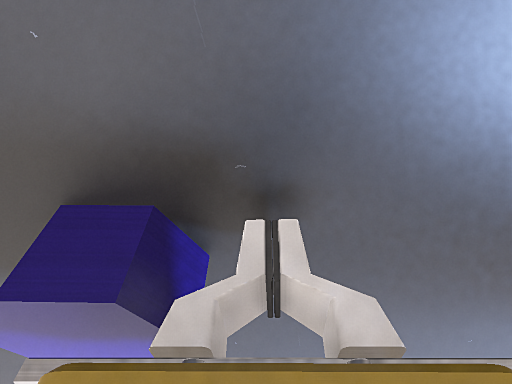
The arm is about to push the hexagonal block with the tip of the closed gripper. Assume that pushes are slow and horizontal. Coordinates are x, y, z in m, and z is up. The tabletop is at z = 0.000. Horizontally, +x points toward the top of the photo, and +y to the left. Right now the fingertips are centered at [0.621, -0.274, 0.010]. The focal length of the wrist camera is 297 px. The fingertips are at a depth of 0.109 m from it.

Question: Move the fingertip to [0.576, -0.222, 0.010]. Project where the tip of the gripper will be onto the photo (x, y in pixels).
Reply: [157, 300]

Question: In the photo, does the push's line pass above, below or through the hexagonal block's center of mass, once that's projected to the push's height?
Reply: Below it

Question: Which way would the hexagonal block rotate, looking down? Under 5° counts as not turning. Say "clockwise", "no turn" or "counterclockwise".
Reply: clockwise
